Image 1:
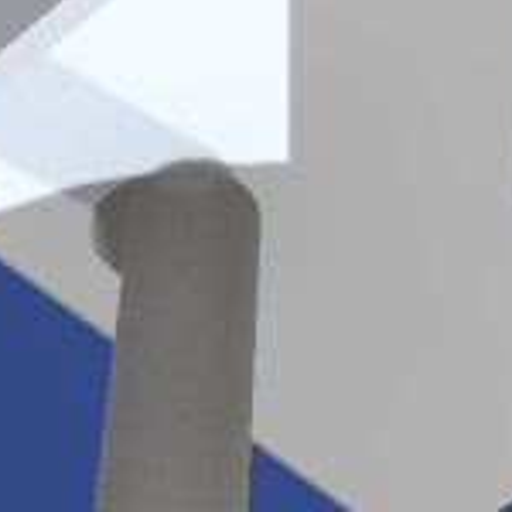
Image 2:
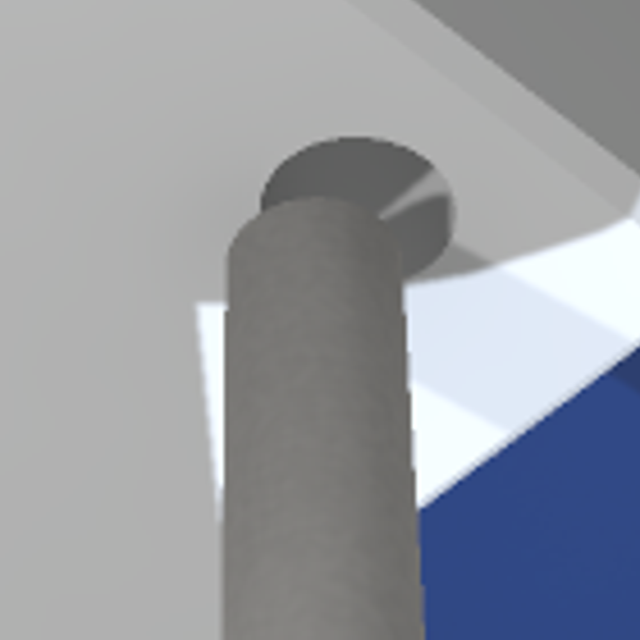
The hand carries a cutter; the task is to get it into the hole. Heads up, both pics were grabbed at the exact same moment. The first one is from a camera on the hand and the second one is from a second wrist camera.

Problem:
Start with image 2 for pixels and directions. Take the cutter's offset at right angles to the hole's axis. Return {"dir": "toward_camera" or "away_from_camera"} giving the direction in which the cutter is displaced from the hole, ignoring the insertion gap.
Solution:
{"dir": "away_from_camera"}
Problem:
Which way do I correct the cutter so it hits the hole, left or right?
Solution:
right
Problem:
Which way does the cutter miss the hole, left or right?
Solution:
left
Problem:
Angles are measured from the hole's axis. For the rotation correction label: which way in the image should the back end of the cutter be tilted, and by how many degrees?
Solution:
Left, 4.2°
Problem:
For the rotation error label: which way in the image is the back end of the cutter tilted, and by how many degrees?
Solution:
Right, 4.2°
